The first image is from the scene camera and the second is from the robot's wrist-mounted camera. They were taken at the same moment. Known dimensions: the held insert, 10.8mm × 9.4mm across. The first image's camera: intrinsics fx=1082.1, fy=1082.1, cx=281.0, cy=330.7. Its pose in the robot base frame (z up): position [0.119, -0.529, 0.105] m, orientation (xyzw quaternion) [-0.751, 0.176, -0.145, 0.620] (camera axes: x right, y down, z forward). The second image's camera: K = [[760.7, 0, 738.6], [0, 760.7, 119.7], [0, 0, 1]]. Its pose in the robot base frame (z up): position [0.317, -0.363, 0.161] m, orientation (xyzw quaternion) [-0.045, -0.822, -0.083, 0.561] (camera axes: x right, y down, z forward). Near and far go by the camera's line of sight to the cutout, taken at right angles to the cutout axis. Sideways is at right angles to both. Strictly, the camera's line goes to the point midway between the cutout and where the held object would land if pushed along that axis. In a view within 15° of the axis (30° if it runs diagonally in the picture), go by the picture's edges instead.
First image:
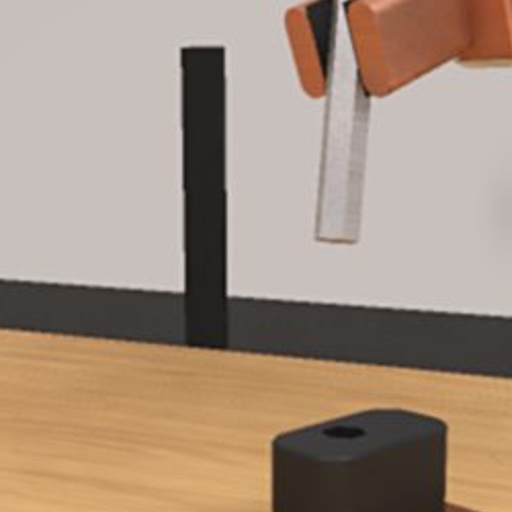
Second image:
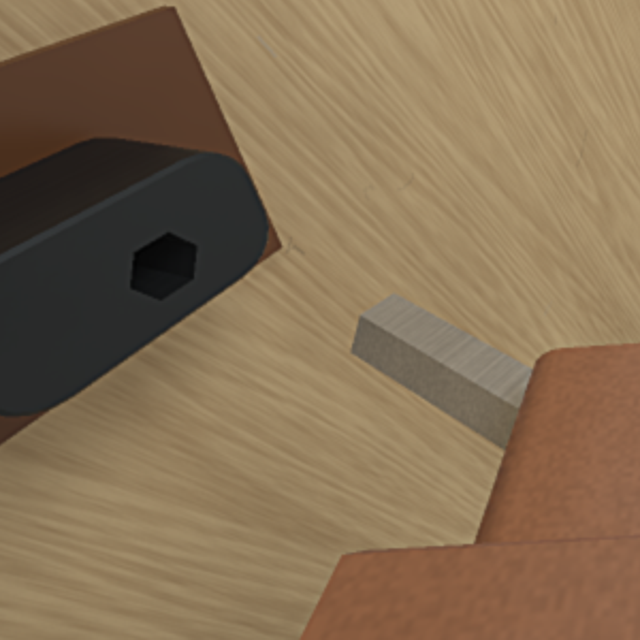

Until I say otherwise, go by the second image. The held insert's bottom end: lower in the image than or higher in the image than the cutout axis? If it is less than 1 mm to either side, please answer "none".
lower
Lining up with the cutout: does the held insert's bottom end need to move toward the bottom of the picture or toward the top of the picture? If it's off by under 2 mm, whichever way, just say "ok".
ok
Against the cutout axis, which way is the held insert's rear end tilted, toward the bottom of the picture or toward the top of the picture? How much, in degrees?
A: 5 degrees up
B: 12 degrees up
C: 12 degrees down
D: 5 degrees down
C
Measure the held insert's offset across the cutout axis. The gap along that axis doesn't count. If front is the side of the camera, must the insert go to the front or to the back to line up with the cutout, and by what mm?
To the front, 2.4 mm.
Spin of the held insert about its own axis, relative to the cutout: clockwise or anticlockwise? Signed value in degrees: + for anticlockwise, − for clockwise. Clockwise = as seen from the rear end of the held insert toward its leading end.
-2
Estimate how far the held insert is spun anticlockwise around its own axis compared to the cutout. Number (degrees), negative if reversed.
-2
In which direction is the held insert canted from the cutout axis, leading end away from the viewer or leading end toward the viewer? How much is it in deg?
3 degrees away
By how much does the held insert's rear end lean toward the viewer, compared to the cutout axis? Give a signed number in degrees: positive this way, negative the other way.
3
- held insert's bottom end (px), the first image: [336, 241]
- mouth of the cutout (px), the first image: [344, 432]
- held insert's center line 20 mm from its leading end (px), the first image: [343, 155]
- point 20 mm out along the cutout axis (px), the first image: [345, 349]
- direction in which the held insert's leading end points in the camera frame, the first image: [-0.08, 1.00, 0.00]
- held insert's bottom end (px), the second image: [383, 328]
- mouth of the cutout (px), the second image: [164, 266]
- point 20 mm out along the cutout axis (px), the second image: [251, 286]
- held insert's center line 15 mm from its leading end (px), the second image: [453, 369]
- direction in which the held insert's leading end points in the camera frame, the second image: [-0.85, -0.24, 0.47]
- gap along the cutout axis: 45.1 mm
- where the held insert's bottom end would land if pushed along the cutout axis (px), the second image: [174, 278]
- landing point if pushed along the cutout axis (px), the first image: [334, 430]
